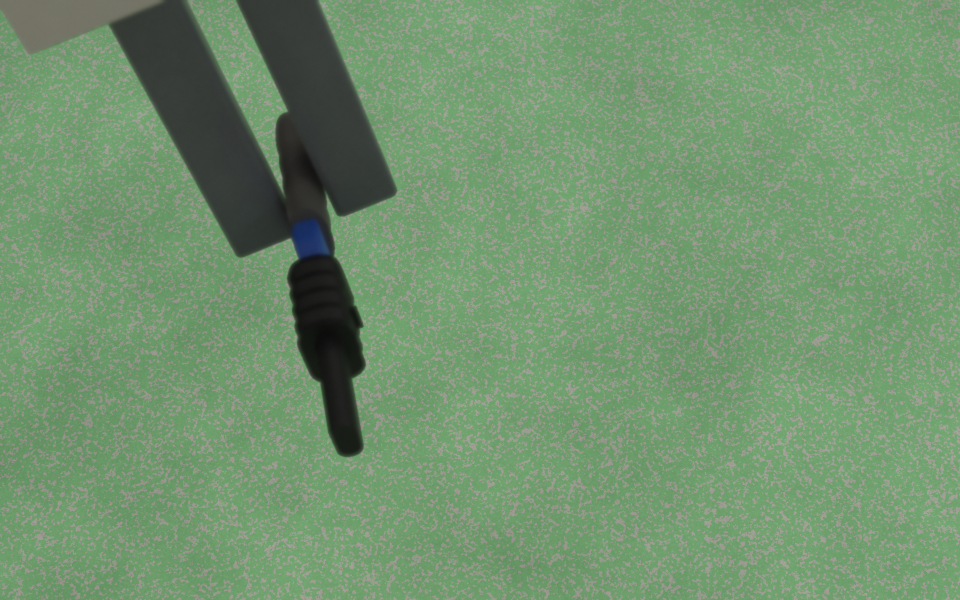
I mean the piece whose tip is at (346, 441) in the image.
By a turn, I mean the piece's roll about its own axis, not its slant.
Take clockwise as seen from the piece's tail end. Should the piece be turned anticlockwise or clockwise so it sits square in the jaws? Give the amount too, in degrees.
Clockwise, 3°

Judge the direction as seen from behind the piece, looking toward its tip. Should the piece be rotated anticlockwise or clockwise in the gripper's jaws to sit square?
Clockwise

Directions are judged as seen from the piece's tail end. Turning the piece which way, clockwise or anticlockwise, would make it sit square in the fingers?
Clockwise

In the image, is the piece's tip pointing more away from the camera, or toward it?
Toward
